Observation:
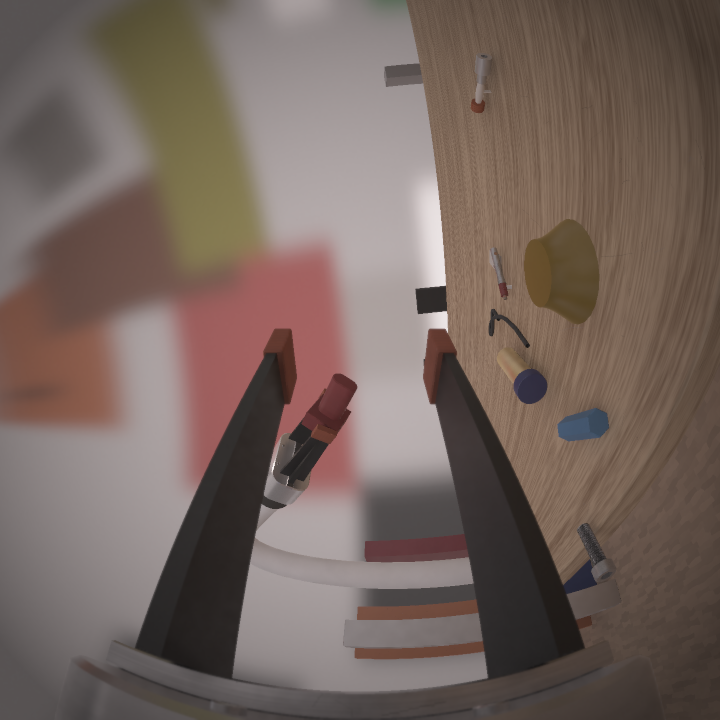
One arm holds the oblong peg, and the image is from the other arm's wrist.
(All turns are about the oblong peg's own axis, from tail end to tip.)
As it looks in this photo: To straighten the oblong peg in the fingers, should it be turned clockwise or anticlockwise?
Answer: anticlockwise

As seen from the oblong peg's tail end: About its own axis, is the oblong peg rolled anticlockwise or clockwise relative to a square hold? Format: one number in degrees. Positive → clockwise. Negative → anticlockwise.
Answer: -21

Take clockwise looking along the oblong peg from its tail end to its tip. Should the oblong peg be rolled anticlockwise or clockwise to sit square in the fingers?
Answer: clockwise
